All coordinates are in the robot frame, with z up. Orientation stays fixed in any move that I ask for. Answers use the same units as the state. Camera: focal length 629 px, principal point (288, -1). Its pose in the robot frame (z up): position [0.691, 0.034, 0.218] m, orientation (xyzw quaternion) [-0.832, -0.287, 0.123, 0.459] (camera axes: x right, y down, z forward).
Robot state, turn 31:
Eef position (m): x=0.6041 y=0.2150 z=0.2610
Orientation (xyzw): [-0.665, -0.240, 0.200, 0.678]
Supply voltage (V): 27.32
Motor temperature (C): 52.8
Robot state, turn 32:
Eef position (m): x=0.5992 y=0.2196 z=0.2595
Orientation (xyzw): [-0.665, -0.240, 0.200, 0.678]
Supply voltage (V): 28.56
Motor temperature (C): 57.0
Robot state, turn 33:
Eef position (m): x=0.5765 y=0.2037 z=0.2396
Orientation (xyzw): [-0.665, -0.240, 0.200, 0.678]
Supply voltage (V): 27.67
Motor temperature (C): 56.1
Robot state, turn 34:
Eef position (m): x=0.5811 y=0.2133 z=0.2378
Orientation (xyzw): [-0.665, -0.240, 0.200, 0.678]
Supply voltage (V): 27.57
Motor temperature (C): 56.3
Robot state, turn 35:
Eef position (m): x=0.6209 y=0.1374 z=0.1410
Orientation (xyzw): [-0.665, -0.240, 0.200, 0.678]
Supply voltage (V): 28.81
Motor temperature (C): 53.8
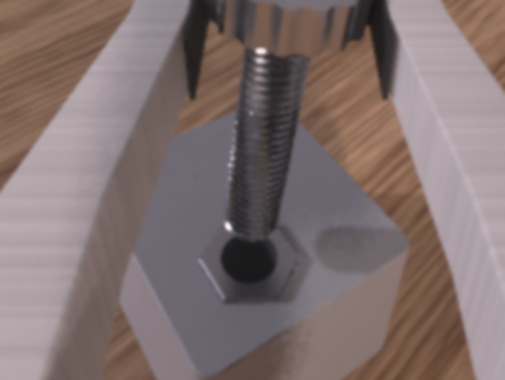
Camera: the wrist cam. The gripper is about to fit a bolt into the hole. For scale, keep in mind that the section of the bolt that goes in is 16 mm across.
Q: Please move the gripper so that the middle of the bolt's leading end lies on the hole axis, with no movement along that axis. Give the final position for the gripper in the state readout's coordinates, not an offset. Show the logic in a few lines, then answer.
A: Now at x=0.6209 y=0.1374 z=0.1410
Move by x=0.0033 y=-0.0044 z=0.0000
x: 0.6209 + 0.0033 = 0.6242
y: 0.1374 - 0.0044 = 0.1330
z: 0.1410 + 0.0000 = 0.1410
Answer: x=0.6242 y=0.1330 z=0.1410
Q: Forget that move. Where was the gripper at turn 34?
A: x=0.5811 y=0.2133 z=0.2378
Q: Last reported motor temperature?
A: 53.8 C
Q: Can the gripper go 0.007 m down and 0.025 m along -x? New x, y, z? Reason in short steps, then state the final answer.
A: Now at x=0.6209 y=0.1374 z=0.1410
Move by x=-0.0250 y=0.0000 z=-0.0070
x: 0.6209 - 0.0250 = 0.5959
y: 0.1374 + 0.0000 = 0.1374
z: 0.1410 - 0.0070 = 0.1340
Answer: x=0.5959 y=0.1374 z=0.1340
